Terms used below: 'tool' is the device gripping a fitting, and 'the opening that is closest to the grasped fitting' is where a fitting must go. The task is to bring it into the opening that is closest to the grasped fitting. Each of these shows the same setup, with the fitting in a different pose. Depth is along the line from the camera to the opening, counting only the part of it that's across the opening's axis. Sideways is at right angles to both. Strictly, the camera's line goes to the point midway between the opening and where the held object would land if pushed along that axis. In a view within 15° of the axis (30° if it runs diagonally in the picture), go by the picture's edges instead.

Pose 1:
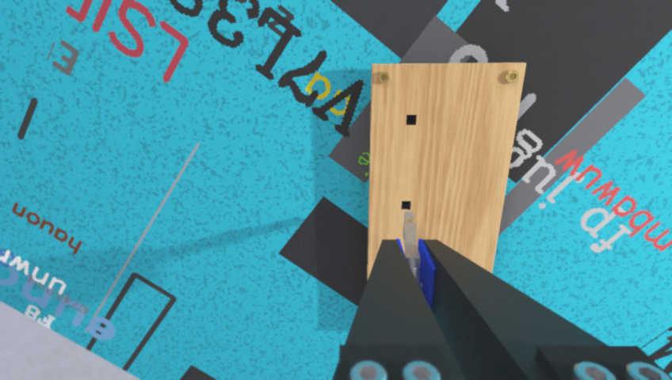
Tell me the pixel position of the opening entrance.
[406, 205]
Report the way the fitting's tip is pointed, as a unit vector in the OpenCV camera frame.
[0.13, -0.41, 0.90]

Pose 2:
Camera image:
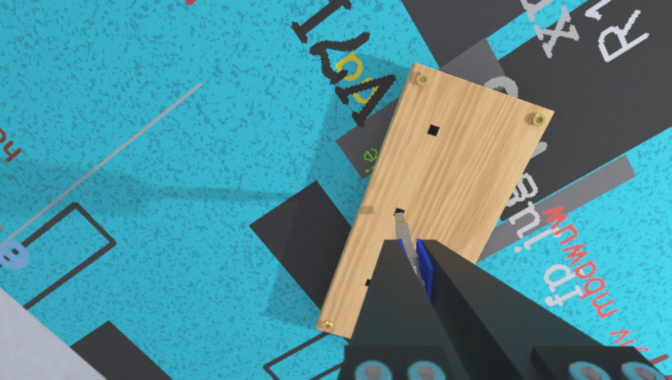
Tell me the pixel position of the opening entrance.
[399, 212]
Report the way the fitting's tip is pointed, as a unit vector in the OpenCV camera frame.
[0.04, -0.38, 0.92]

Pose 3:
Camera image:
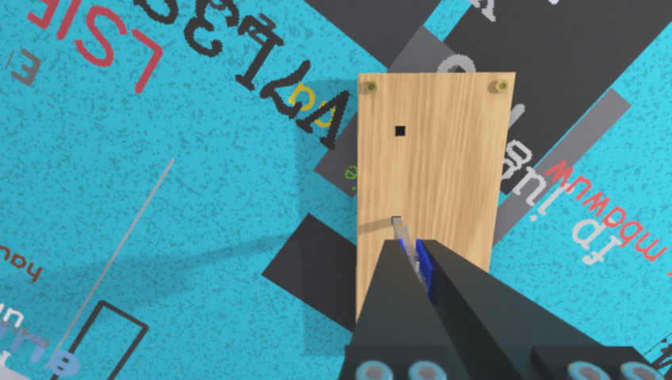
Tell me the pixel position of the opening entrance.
[396, 220]
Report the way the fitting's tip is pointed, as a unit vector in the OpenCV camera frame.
[0.01, -0.32, 0.95]

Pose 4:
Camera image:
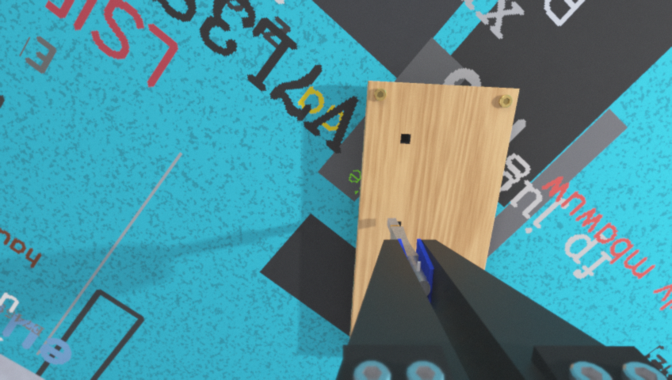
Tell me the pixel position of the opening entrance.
[396, 225]
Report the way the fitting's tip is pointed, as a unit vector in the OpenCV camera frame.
[-0.04, -0.31, 0.95]

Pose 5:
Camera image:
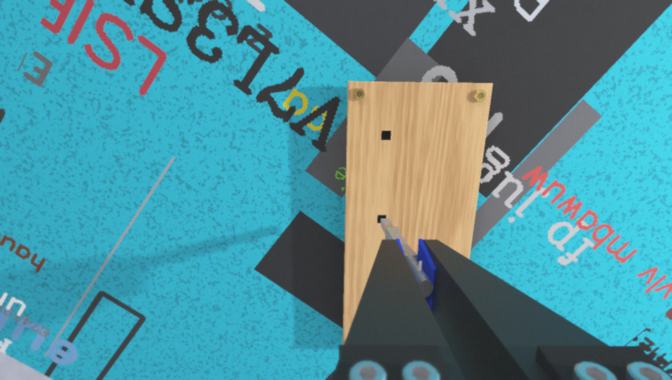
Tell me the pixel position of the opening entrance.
[381, 219]
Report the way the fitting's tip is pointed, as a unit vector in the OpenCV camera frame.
[-0.11, -0.30, 0.95]

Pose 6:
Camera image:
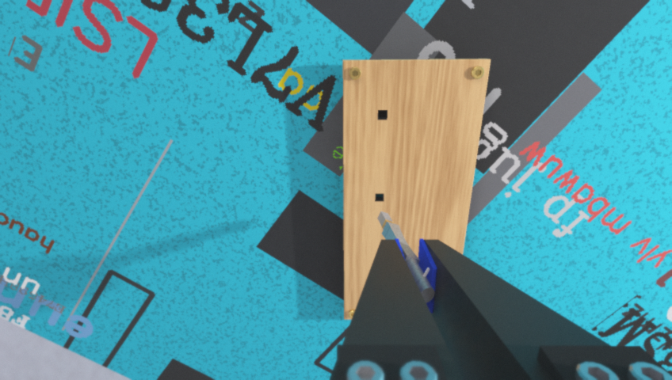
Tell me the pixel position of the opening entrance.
[379, 197]
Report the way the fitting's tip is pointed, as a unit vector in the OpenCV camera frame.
[-0.14, -0.39, 0.91]

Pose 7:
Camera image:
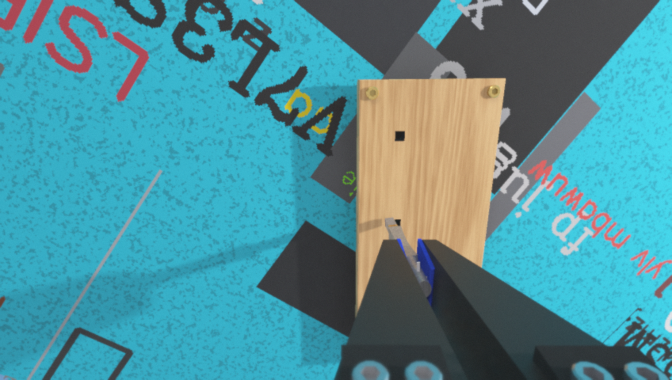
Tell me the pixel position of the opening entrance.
[396, 223]
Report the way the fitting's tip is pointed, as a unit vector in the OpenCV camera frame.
[-0.06, -0.31, 0.95]

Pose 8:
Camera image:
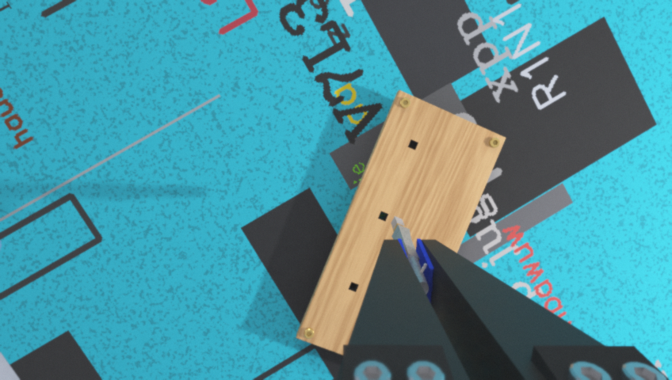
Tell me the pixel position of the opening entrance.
[383, 216]
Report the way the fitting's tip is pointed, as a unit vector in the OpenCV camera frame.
[0.01, -0.32, 0.95]
